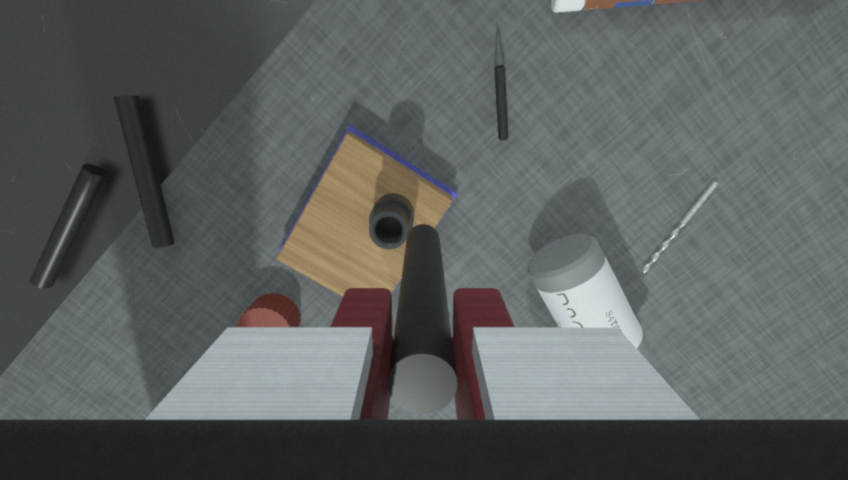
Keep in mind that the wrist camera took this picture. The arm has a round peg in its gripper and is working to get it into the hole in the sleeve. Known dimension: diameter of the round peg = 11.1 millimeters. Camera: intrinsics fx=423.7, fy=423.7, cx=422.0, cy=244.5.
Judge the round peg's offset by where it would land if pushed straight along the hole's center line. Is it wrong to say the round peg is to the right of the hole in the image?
No
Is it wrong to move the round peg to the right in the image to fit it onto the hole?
Yes
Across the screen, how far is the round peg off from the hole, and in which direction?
15 mm to the right
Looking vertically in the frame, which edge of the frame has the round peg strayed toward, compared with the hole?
The top edge
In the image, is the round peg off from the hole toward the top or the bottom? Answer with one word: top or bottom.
top
